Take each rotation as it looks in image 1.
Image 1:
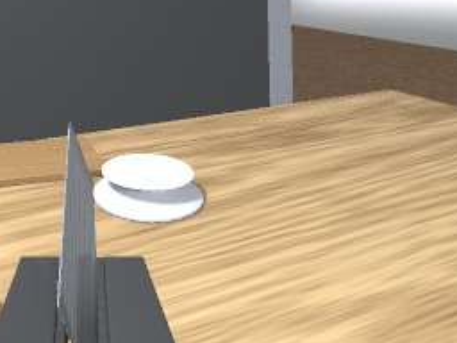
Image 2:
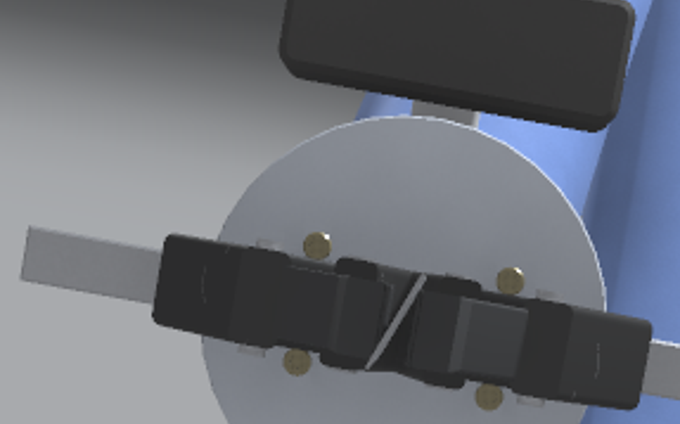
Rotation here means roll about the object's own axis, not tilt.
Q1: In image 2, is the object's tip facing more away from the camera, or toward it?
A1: toward

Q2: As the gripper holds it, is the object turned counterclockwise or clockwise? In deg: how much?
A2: 21.1° counterclockwise
